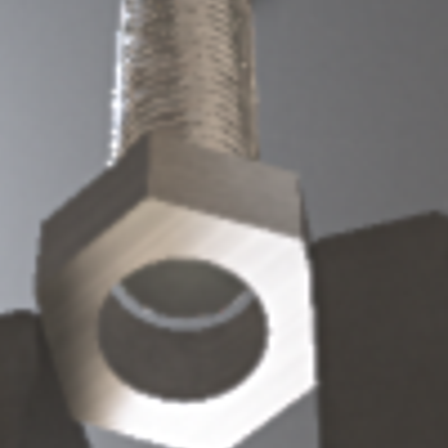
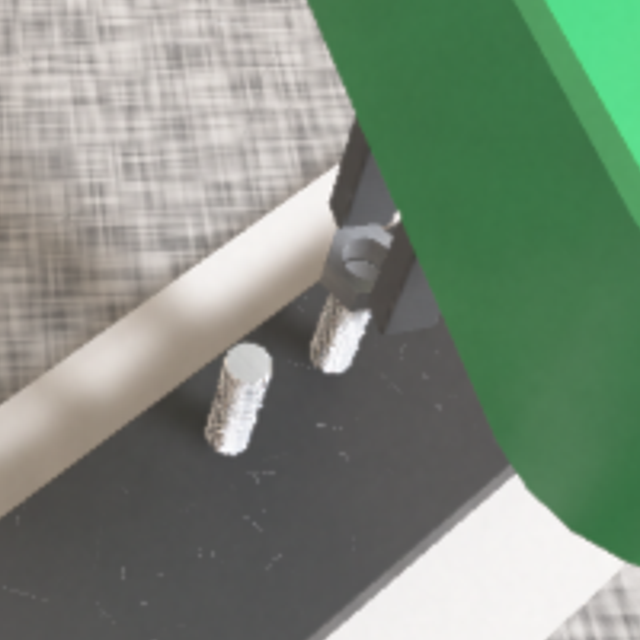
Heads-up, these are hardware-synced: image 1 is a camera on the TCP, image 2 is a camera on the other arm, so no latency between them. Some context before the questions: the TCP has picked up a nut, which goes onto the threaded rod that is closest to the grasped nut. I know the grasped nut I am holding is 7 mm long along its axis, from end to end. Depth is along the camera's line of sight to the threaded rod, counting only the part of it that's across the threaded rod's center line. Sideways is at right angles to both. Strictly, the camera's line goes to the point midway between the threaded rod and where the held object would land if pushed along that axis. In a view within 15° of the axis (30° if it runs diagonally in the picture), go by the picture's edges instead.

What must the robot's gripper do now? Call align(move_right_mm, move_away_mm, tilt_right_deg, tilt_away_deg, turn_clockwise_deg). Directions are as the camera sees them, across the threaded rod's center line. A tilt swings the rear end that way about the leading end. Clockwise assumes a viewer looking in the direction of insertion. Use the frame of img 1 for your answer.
align(0.0, 0.1, 1, 1, 0)
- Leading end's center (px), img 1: (185,259)
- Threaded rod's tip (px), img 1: (185,257)
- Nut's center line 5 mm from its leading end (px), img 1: (183,312)
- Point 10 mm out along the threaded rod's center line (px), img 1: (185,370)
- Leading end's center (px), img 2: (360,277)
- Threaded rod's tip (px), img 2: (360,278)
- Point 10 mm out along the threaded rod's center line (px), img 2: (372,249)
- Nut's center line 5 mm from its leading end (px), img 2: (365,263)
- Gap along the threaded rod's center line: 0.3 mm
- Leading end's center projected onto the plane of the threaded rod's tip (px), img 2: (360,278)
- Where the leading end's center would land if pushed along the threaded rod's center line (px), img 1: (185,256)
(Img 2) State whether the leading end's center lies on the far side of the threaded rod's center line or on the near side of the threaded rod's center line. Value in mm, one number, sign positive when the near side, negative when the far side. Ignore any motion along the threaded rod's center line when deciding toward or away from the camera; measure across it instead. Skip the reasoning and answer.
0.0
